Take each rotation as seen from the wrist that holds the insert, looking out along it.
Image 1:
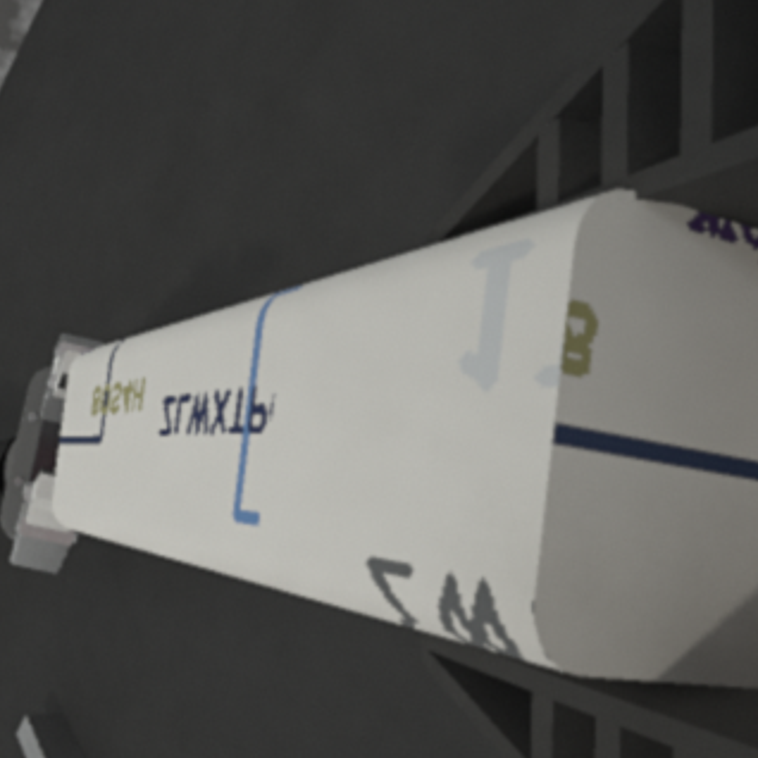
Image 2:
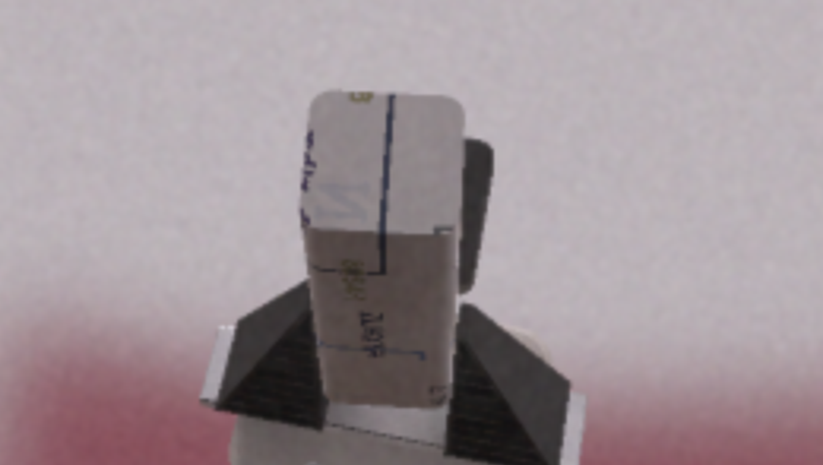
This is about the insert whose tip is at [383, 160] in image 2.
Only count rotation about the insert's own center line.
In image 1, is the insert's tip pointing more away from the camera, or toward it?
away

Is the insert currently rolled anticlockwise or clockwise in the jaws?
clockwise
